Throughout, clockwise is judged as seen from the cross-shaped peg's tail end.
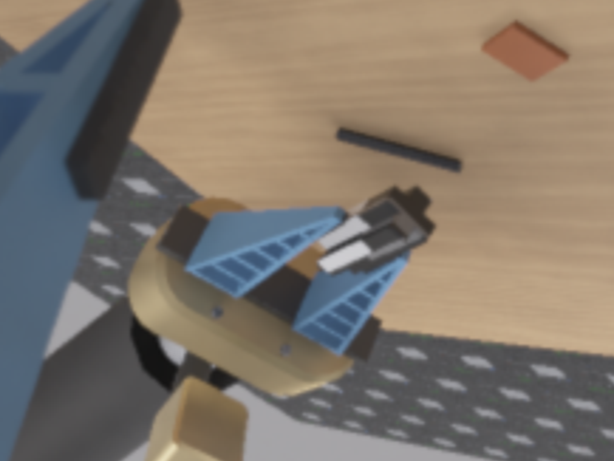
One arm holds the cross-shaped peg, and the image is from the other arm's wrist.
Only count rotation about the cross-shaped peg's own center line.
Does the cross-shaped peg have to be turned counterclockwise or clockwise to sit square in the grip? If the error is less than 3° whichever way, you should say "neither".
clockwise
